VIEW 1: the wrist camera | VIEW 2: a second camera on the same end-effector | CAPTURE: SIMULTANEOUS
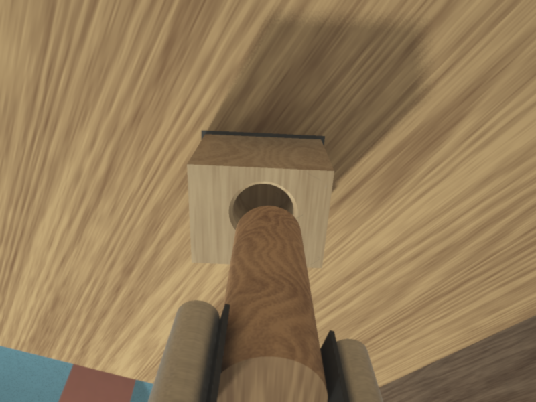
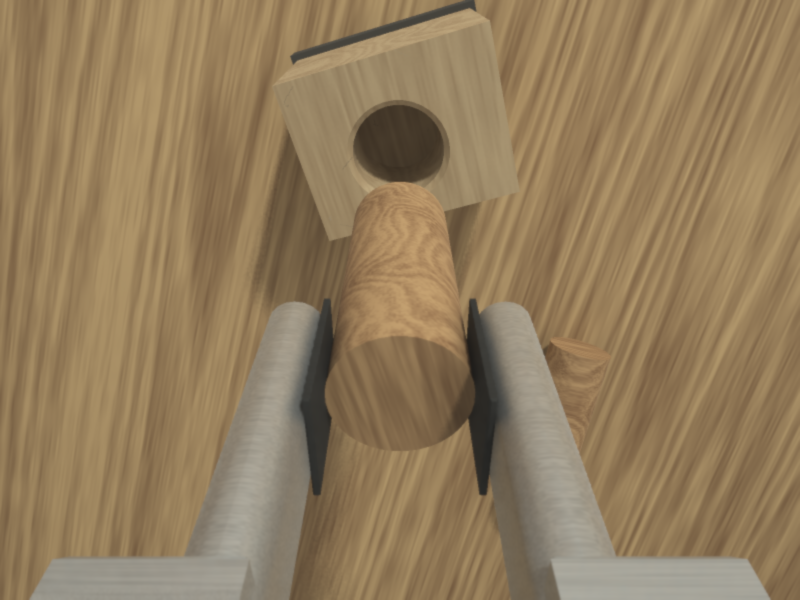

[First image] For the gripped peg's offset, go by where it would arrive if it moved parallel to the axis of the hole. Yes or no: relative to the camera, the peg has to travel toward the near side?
No
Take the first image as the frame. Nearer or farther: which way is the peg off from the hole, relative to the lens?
Nearer
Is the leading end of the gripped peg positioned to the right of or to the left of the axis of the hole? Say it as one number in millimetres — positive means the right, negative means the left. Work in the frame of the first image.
2.7
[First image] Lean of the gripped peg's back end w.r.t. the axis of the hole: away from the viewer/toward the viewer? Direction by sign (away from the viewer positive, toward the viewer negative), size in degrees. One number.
0
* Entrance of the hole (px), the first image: [263, 213]
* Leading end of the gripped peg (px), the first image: [268, 235]
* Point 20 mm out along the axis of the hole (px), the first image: [262, 231]
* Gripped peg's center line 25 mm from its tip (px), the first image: [268, 269]
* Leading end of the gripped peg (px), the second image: [400, 226]
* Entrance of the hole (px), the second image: [398, 153]
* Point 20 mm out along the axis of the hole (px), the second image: [398, 171]
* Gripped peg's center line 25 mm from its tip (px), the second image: [400, 263]
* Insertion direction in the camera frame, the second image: [-0.01, -0.51, 0.86]
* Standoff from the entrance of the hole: 41.1 mm
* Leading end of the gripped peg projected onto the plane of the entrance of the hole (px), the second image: [399, 181]
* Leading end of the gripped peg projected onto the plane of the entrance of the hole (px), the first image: [268, 196]
